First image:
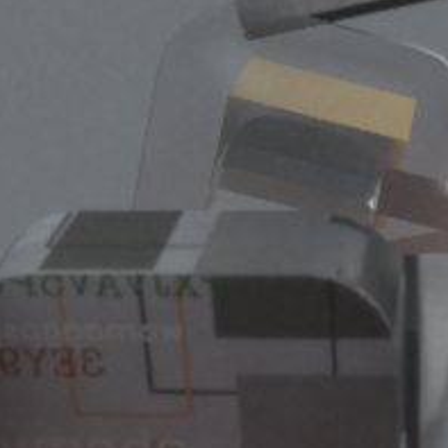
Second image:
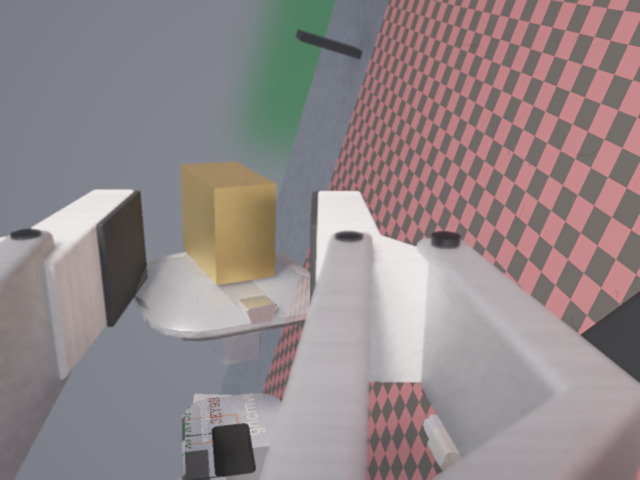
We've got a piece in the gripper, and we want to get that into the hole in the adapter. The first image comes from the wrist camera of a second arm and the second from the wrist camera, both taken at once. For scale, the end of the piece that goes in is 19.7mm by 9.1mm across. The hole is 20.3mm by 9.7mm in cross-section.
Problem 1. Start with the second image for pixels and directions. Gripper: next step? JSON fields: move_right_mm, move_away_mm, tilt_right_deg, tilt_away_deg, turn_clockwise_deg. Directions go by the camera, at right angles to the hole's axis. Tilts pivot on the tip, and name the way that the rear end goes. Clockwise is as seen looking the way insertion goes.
{"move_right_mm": 0.0, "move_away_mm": -0.3, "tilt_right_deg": -2, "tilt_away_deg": 0, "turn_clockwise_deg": 15}

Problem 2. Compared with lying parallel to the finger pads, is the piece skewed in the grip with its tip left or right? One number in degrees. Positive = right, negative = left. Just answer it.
-1.6

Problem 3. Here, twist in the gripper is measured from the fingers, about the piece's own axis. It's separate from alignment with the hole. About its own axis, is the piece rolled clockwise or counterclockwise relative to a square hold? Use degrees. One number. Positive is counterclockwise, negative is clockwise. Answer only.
27.2
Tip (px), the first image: [287, 216]
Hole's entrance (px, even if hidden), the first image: [254, 321]
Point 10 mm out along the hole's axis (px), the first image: [268, 280]
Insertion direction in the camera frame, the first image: [-0.07, 0.45, -0.89]
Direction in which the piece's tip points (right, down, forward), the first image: [-0.07, 0.43, -0.90]
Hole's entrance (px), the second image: [232, 448]
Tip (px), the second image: [228, 343]
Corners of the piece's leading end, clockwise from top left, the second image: [198, 330], [232, 324], [260, 358], [223, 365]
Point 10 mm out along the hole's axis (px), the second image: [231, 413]
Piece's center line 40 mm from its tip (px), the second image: [225, 174]
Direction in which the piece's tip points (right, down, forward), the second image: [-0.03, 0.95, 0.31]
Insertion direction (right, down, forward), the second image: [-0.01, 0.95, 0.31]
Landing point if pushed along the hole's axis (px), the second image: [232, 447]
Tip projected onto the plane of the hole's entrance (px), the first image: [252, 321]

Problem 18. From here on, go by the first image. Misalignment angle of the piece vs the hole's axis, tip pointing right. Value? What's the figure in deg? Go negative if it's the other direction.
-0.6
